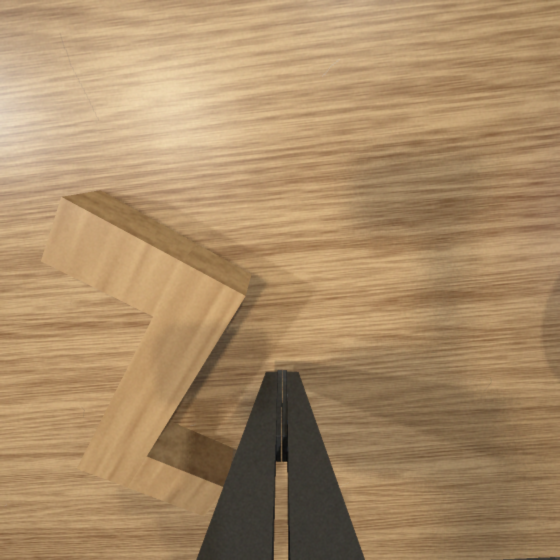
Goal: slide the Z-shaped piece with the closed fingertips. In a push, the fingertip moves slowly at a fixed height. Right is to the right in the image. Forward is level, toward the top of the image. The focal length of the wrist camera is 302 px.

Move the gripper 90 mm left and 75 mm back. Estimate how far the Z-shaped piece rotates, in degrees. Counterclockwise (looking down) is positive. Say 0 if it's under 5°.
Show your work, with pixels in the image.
The push goes from (282, 380) to (113, 491).
In the image, it goes mostly left.
The center of mass is at (159, 376).
The push's line passes below the center of mass.
Pushing left, below the center of mass, turns it clockwise.
Answer: -30

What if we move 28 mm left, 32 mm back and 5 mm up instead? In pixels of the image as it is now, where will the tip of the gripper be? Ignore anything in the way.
(220, 443)

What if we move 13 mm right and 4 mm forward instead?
(312, 373)
